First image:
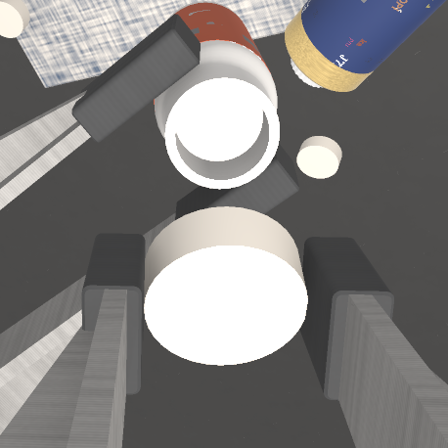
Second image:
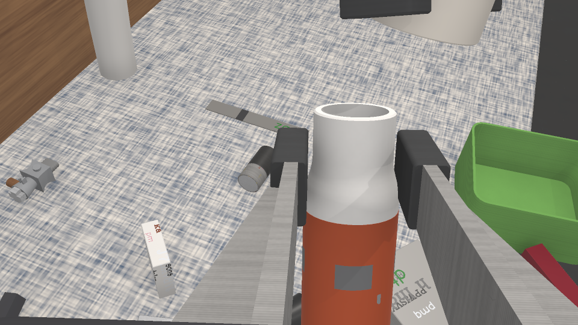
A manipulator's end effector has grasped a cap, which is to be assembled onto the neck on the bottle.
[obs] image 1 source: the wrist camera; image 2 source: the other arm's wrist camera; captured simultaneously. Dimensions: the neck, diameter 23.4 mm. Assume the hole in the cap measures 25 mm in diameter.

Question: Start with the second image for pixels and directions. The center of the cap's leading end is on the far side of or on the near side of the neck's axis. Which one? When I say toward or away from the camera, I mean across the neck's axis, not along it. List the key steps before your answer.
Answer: The second image: leading end at (419, 26), neck at (354, 110)
The first image: leading end at (221, 267), neck at (222, 135)
Let g be the gap along the axis, d the offset away from the second image's camera, and s the offset to the right in the second image
s ≈ 15.6 mm
In the second image it looks 21.2 mm out along the axis: 0.98 g + 0.2 d - 0.01 s = 21.2
In the first image it looks -5.6 mm across the axis (right is positive): 0.95 d + 0.3 s = -5.6
Solving: g = 24.0 mm, d = -10.8 mm
Final answer: near side

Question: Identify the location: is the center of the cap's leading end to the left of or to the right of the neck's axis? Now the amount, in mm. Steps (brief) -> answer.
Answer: Leading end at (419, 26), neck at (354, 110)
Gap along the axis ≈ 23.9 mm
Pushed straight on, it lands at (412, 120)
Its miss has a component of 58.0 px right
Scale that way ≈ 3.73 px/mm
Offset = 58.0 / 3.73 = 15.5 mm
Final answer: right, 15.5 mm

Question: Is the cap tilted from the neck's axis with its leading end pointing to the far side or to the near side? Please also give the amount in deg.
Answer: far side, 7 degrees

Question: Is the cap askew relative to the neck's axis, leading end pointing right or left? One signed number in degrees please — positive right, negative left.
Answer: -14
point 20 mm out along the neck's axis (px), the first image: (228, 165)
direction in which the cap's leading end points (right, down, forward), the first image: [0.03, -0.64, 0.77]
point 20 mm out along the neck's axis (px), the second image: (358, 38)
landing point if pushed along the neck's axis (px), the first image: (214, 221)

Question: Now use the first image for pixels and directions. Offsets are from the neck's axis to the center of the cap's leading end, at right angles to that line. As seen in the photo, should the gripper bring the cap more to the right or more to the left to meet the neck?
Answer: It should bring it more to the right.

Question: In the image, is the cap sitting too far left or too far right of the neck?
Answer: Left
